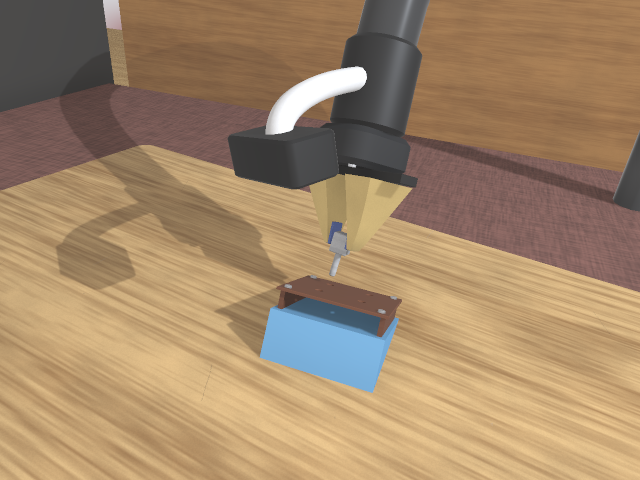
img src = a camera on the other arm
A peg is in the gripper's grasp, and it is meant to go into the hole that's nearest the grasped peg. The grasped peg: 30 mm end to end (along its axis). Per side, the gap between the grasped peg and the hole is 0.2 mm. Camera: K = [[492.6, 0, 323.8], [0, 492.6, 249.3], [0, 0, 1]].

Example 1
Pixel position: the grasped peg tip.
[331, 275]
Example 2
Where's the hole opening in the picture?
[330, 284]
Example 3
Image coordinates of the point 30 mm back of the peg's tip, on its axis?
[344, 234]
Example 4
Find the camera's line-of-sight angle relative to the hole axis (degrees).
80°
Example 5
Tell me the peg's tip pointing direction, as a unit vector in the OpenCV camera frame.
[-0.29, 0.94, 0.19]
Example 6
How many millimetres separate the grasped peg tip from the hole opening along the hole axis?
6.3 mm
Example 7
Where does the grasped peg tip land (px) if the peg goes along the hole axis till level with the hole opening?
[329, 284]
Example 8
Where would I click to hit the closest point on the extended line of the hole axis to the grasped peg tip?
[332, 275]
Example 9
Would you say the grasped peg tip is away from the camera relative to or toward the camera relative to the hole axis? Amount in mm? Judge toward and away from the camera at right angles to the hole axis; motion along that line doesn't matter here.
Unclear from this view: probably between 10.0 mm toward and 7.0 mm away. I'd look again from closer, or from another side.
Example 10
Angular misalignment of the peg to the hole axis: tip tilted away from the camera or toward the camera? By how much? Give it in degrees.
Hard to tell from this view: probably between 18° toward and 11° away. I'd look again from closer, or from another side.
